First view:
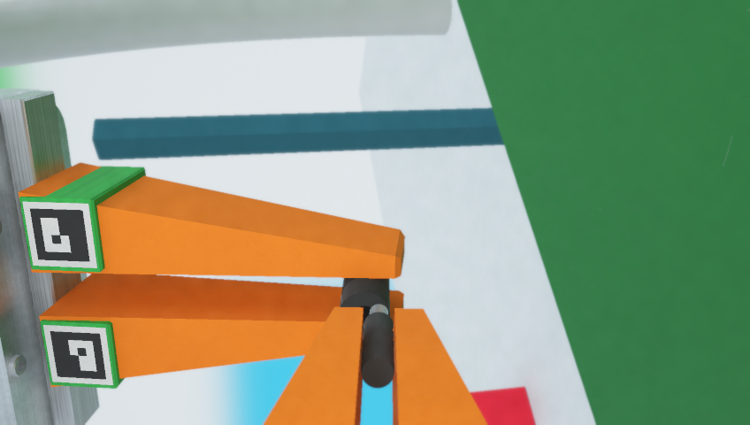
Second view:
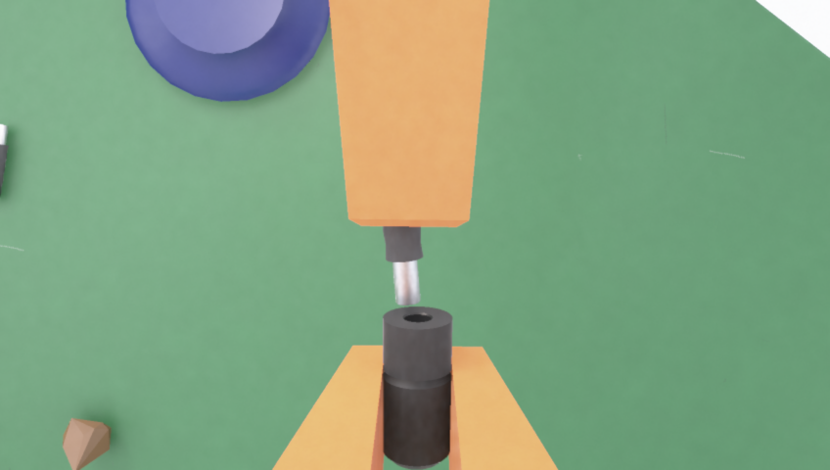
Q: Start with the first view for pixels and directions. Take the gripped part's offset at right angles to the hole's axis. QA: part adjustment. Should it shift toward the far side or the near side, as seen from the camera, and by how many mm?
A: Far side, 2 mm
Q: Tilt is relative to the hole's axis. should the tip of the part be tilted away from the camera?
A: no
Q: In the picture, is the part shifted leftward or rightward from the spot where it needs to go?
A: It's shifted rightward.
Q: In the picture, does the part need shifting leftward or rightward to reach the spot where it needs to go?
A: It needs shifting leftward.
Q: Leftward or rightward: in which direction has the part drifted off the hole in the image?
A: Rightward
